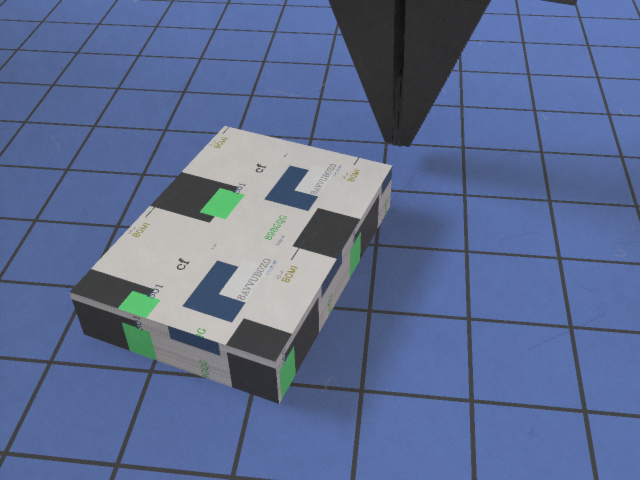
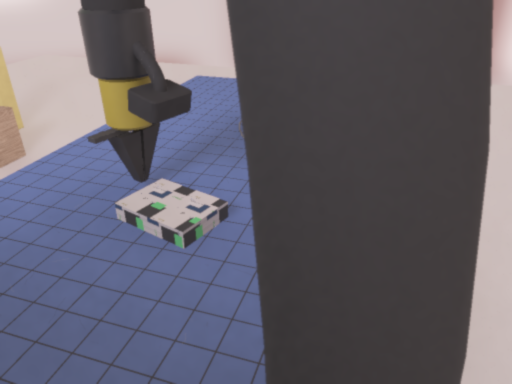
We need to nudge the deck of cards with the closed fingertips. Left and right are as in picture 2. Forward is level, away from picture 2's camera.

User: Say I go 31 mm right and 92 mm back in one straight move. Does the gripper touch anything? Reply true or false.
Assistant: true
